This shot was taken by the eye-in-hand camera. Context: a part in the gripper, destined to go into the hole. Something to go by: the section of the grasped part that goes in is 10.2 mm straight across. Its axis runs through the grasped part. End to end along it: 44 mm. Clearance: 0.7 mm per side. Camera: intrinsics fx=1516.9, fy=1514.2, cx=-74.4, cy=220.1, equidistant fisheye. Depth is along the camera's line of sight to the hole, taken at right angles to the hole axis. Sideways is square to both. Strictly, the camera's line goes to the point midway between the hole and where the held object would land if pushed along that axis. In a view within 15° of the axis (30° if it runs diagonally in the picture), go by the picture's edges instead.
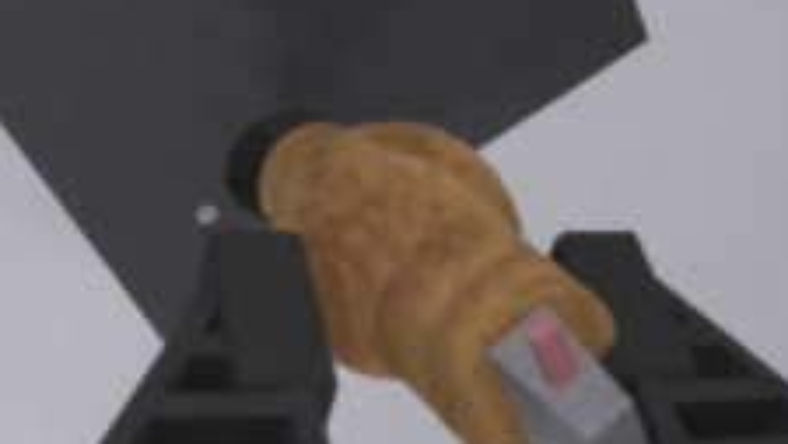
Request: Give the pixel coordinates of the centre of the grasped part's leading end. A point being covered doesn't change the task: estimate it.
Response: (307,172)
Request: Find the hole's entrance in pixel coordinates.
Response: (284,163)
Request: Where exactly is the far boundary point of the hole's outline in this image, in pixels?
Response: (311,204)
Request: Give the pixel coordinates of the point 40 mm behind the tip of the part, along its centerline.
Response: (590,425)
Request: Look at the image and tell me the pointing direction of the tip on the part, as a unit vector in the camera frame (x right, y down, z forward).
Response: [-0.31, -0.46, 0.83]
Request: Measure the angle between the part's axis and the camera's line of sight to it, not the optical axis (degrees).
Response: 41.8°
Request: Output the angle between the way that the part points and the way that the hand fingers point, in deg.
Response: 22.5°
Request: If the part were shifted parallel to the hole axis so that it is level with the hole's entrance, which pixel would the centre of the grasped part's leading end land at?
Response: (284,138)
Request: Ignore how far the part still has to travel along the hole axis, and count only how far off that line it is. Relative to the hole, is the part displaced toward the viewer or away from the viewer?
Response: Toward the viewer
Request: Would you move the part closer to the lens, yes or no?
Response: No
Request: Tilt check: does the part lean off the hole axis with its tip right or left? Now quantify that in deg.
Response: Left, 10.6°
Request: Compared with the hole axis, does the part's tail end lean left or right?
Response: Right
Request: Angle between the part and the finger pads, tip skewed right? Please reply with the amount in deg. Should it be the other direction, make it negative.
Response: -17.8
